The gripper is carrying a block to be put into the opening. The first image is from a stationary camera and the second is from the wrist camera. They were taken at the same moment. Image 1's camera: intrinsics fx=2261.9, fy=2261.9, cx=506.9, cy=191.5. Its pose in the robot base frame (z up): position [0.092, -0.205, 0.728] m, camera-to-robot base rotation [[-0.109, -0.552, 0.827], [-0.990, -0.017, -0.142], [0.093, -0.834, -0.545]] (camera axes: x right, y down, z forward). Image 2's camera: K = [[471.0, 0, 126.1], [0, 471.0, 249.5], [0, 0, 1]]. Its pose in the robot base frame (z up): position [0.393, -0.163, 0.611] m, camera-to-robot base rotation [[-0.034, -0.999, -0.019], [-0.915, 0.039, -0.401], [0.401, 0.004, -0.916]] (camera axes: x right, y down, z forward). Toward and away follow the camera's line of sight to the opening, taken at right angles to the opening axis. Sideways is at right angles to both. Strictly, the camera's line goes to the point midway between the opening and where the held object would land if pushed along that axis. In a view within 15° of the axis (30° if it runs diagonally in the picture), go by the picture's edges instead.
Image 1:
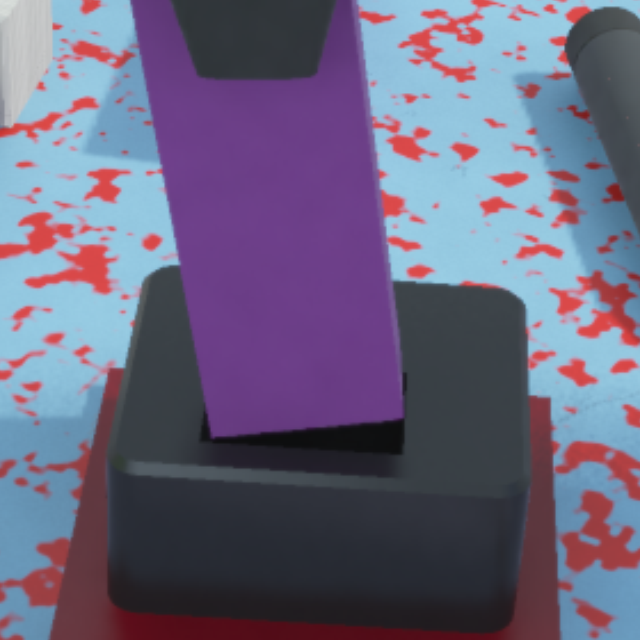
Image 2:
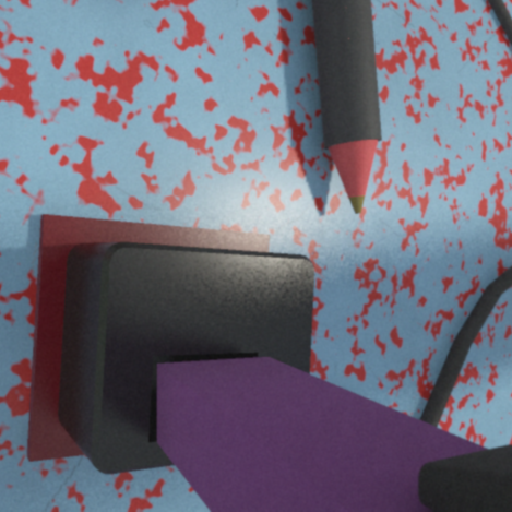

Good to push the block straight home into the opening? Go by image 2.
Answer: Not yet. Tilt the block's back end 5° up in the image and 8° away from the camera, pivoting on its leading end. Roll it 3° clockwise, as seen from its back end. Then guide it straight in.
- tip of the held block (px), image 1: x=308, y=393
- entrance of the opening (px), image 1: x=305, y=406
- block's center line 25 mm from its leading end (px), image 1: x=287, y=256
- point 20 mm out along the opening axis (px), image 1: x=311, y=297
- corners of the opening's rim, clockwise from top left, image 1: x=212, y=359, x=407, y=372, x=403, y=455, x=199, y=441
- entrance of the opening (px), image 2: x=206, y=395
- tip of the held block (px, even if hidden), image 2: x=213, y=397
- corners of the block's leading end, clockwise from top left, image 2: x=159, y=366, x=263, y=359, x=263, y=426, x=159, y=436
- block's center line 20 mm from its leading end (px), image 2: x=256, y=429
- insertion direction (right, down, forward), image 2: [-0.40, 0.00, 0.92]
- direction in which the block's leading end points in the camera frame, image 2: [-0.25, 0.00, 0.97]
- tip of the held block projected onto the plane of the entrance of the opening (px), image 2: x=207, y=394
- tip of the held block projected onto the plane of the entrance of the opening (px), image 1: x=308, y=406
